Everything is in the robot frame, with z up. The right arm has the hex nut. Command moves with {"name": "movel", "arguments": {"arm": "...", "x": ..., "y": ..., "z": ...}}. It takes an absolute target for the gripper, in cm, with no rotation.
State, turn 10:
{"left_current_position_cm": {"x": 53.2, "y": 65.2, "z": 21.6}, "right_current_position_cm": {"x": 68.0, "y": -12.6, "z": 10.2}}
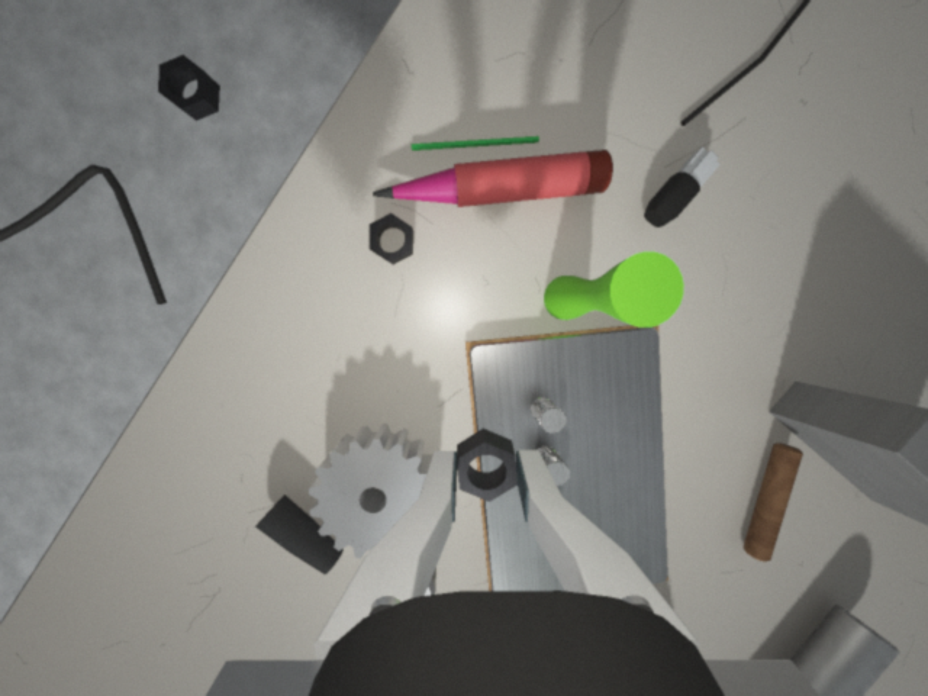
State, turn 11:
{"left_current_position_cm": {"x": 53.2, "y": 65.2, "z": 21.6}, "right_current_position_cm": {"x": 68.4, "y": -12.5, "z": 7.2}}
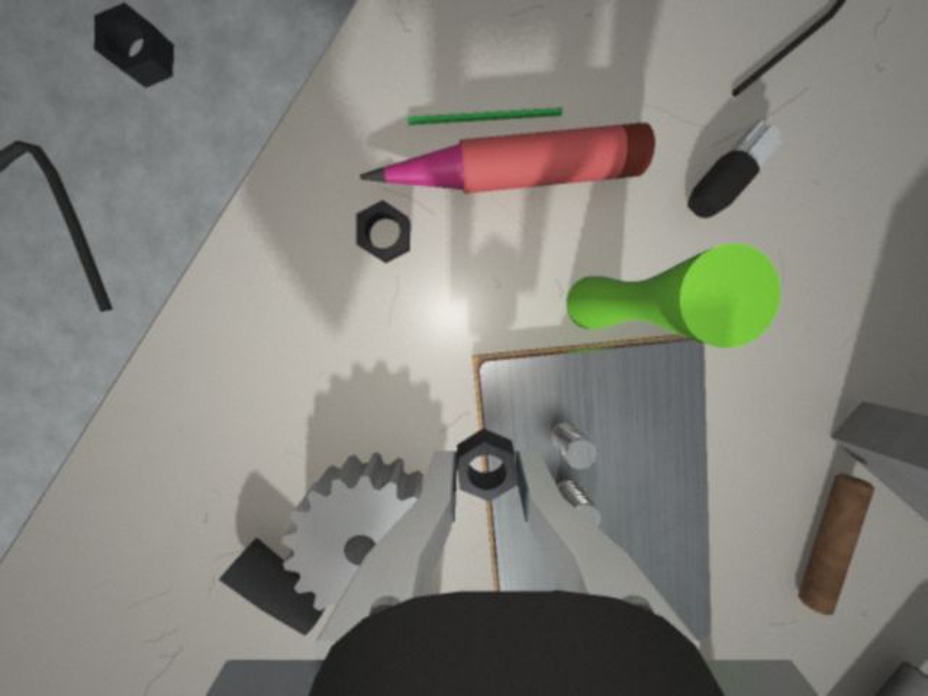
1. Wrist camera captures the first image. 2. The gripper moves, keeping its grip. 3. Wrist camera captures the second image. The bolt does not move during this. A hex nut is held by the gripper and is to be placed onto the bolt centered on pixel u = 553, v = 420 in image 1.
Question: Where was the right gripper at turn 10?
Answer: {"x": 68.0, "y": -12.6, "z": 10.2}
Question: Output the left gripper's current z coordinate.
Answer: 21.6
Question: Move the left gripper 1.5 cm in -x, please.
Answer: {"name": "movel", "arguments": {"arm": "left", "x": 51.7, "y": 65.2, "z": 21.6}}
